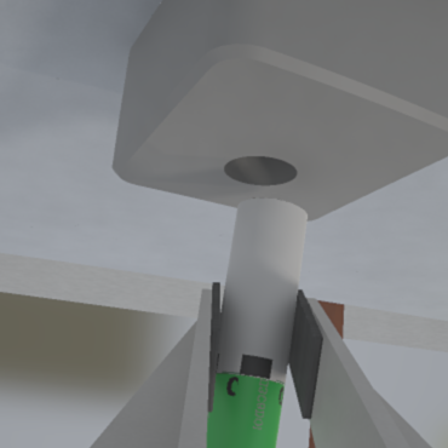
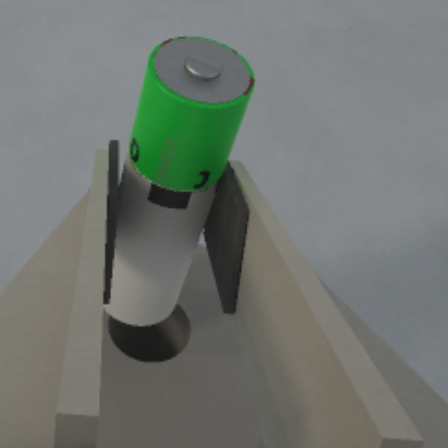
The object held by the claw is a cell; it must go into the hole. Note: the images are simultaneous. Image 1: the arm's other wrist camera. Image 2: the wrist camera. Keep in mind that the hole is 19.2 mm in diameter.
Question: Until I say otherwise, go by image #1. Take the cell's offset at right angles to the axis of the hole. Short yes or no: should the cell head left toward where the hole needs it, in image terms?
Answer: Yes
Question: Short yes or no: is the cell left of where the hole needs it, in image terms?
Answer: No
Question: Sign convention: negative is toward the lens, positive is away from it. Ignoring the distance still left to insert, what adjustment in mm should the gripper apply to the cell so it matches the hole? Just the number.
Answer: -2.5
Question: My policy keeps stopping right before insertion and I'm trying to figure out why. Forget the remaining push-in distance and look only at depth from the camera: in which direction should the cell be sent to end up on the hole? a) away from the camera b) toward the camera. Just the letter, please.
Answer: b
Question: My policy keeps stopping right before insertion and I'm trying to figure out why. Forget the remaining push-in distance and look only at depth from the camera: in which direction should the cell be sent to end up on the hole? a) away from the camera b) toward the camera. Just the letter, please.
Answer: b
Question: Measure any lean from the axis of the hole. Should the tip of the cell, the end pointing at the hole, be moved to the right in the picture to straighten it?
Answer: No
